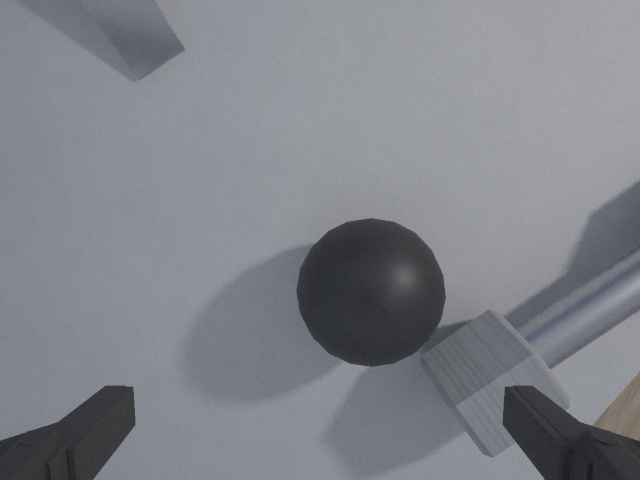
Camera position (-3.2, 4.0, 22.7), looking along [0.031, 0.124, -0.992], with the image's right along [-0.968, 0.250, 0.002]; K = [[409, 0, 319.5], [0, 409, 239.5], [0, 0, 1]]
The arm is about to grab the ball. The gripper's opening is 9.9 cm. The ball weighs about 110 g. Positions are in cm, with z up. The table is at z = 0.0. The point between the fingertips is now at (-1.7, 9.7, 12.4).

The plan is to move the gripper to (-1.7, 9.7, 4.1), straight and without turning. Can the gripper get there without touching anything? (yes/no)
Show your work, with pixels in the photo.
Path of the gripper's tip: (319, 405) to (319, 312)
Height above the table: 12.4 cm to 4.1 cm
After 6.6 cm, a finger hits the ball at (435, 312).
Answer: no

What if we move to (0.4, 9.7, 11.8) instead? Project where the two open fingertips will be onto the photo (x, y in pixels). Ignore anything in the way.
(73, 411) and (421, 411)

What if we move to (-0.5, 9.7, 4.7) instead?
(183, 322) and (401, 322)

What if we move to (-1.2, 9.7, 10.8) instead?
(142, 381) and (463, 381)

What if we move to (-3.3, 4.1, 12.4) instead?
(128, 188) and (522, 188)

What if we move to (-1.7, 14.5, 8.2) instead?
(221, 461) and (479, 461)

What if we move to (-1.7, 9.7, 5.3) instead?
(207, 320) and (431, 320)

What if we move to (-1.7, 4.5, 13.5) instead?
(42, 223) and (481, 223)
